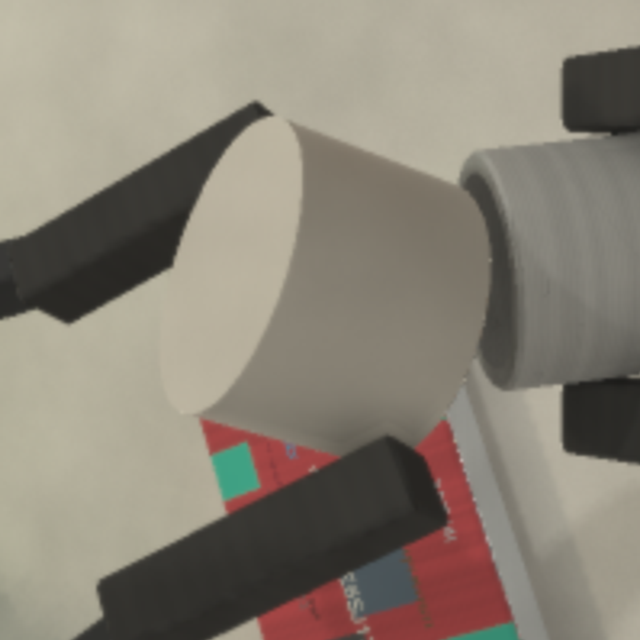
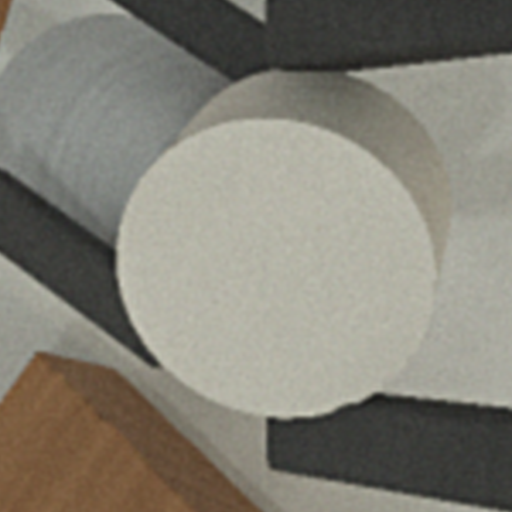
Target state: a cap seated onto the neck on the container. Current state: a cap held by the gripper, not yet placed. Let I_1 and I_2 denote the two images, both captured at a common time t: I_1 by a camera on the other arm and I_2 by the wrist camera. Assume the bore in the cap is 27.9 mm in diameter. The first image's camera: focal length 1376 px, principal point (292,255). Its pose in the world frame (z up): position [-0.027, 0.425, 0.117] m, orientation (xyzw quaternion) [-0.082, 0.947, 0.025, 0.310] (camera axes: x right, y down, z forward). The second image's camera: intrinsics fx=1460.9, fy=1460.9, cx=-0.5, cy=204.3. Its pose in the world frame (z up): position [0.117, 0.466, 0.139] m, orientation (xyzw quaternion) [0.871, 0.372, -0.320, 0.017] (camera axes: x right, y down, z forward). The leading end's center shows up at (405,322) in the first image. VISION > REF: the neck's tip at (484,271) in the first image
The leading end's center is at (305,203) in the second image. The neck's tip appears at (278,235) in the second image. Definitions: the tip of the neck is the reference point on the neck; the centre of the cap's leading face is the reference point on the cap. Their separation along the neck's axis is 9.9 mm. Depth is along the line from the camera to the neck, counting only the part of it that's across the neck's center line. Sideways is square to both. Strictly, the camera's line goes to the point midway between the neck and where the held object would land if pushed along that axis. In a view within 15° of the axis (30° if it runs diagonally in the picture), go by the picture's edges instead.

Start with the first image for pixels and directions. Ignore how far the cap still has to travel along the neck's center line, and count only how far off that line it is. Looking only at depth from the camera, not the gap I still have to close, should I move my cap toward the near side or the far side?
Toward the far side.
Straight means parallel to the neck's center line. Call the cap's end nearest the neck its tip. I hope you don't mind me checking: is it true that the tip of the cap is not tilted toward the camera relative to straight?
Yes
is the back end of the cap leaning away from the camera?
no
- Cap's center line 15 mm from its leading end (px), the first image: (282,281)
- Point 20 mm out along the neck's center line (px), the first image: (303,293)
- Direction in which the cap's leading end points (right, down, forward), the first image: [0.87, 0.29, 0.40]
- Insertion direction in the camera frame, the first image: [0.99, -0.11, 0.11]
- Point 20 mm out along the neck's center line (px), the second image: (340,268)
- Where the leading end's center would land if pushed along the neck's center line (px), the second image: (276,191)
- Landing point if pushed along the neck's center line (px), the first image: (495,311)
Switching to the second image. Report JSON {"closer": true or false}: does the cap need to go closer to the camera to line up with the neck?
{"closer": false}
